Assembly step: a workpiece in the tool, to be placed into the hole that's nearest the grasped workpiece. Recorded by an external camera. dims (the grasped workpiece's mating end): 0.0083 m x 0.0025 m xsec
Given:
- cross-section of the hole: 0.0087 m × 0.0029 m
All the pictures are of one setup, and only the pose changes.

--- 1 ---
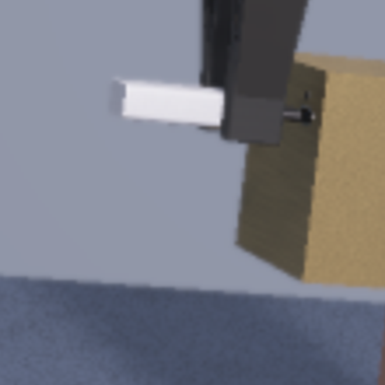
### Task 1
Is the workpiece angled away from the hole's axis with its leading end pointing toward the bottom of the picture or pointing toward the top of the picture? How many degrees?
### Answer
0.0°
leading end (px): [297, 115]
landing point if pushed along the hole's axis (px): [305, 115]

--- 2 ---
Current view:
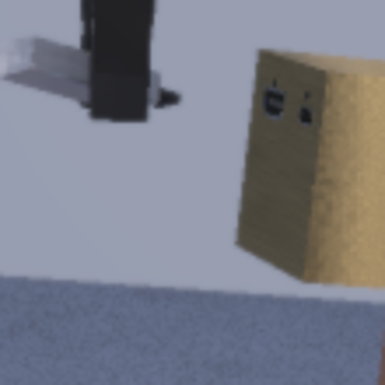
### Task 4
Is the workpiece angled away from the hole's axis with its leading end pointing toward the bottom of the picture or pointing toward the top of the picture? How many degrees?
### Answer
down, 8.9°
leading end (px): [169, 101]
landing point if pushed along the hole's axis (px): [307, 113]

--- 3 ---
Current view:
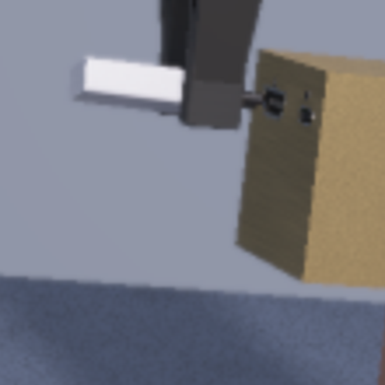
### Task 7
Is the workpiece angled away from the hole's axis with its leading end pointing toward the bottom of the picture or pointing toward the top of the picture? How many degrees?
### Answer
down, 1.9°
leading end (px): [257, 101]
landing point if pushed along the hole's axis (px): [307, 106]

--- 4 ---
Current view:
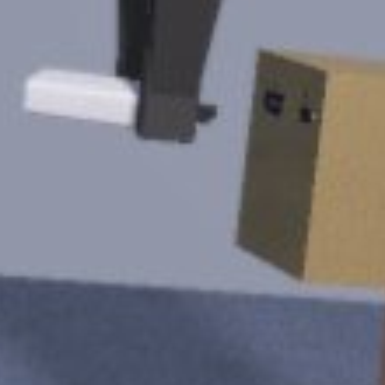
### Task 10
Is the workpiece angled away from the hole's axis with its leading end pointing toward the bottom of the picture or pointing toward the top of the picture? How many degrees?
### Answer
down, 2.7°
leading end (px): [212, 115]
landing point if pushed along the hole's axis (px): [299, 123]

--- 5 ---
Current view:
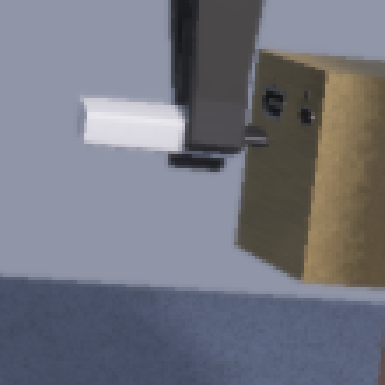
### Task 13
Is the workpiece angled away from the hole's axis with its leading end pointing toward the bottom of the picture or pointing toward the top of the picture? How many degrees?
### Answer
down, 0.2°
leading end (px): [265, 137]
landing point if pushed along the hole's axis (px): [302, 140]

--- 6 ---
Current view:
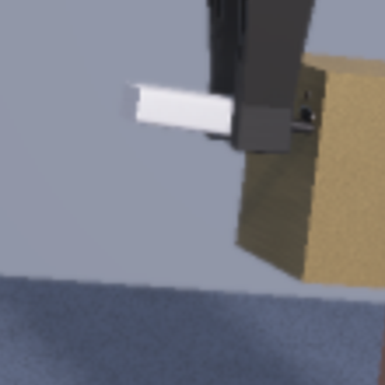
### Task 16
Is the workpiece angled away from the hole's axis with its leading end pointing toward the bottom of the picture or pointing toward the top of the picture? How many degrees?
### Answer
down, 2.7°
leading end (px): [307, 127]
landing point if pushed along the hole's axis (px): [309, 127]

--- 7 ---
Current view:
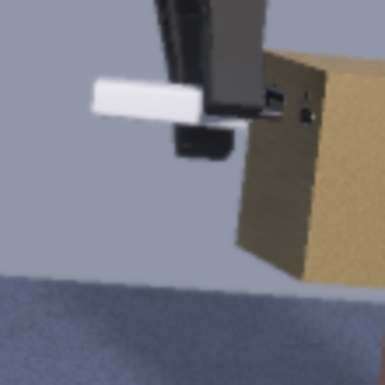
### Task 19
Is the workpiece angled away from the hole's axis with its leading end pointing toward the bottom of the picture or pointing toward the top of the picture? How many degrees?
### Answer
down, 0.2°
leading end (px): [282, 113]
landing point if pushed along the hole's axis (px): [310, 116]

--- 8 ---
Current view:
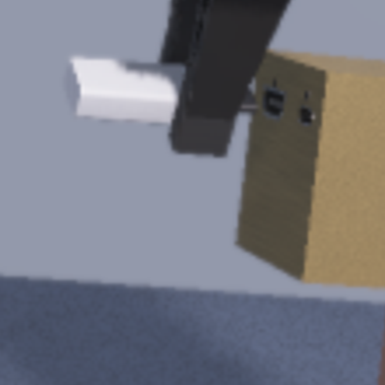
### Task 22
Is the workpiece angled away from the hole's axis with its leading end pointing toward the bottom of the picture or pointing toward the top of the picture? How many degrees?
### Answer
up, 1.0°
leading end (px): [252, 100]
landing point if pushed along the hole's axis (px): [307, 105]
